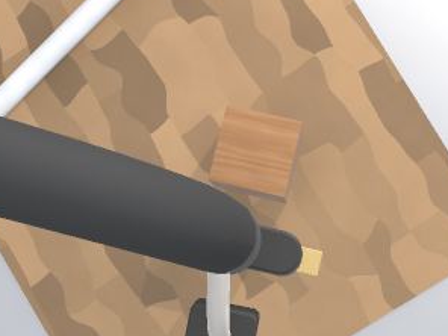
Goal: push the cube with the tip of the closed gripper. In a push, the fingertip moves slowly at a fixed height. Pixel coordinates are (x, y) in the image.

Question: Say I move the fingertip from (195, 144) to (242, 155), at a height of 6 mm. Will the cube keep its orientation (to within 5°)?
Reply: Yes.

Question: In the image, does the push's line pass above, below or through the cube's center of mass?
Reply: Through it

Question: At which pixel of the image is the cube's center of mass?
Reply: (257, 155)

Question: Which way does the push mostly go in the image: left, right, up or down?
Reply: right
